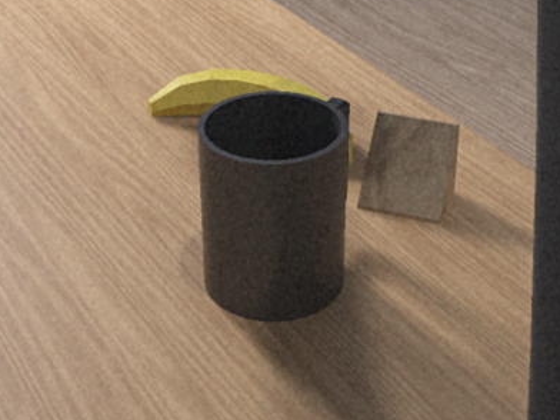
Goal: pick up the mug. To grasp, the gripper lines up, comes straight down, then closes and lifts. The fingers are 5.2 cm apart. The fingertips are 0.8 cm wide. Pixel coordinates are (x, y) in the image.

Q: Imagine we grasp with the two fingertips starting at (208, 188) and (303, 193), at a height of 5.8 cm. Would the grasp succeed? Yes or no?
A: No
